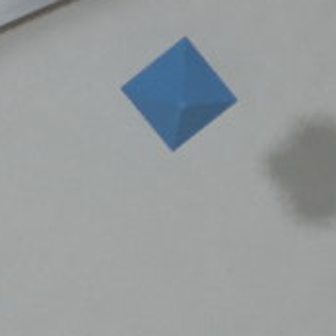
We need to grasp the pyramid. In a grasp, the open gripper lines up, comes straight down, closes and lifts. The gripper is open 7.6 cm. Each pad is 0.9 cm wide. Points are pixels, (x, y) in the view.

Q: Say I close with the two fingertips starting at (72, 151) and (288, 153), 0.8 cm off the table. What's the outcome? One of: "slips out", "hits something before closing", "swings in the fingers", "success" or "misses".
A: misses
